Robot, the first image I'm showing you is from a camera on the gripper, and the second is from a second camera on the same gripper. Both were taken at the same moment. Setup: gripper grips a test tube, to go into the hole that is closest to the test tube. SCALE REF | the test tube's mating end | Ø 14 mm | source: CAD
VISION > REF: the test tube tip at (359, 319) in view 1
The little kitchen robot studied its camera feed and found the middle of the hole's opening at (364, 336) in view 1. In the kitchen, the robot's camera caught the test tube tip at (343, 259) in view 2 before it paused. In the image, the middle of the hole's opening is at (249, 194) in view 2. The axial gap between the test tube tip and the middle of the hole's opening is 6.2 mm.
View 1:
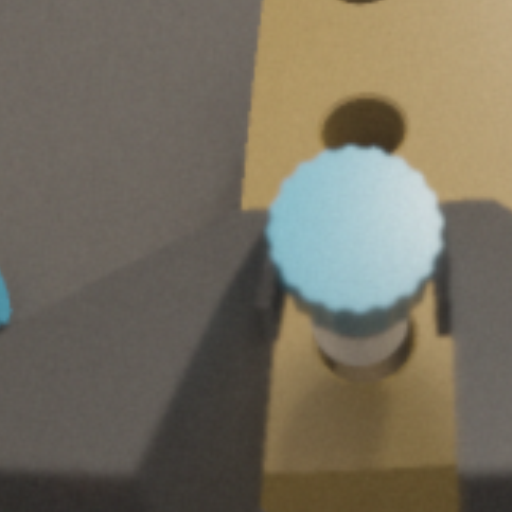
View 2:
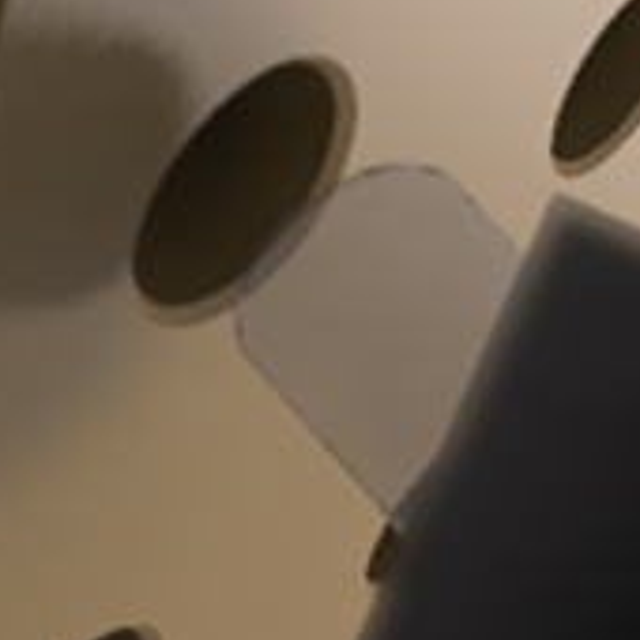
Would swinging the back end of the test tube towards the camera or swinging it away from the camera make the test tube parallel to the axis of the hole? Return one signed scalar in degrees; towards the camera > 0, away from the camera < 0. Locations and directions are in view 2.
-7
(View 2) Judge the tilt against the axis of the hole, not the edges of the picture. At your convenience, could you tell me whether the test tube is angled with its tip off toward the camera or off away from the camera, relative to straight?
Away
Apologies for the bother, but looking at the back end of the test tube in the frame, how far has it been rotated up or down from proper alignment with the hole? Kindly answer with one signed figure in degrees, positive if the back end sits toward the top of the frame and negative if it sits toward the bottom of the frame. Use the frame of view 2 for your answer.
-11°
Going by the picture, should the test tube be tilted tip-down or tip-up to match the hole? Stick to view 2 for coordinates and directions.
tip-down
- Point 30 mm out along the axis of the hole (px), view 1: (337, 234)
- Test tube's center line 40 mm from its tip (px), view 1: (355, 228)
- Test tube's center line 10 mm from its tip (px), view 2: (464, 390)
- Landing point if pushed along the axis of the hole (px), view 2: (248, 193)
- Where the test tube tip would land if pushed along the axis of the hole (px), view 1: (364, 337)
